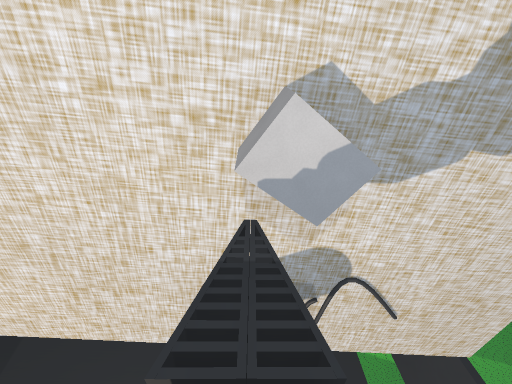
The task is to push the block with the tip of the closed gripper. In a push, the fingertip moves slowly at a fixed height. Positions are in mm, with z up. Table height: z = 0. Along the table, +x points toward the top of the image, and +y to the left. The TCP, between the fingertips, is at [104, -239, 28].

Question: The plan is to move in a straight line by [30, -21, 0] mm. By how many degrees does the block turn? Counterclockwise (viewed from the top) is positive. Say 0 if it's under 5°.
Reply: 0

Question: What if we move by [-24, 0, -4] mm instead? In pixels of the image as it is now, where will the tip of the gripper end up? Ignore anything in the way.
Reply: [250, 251]
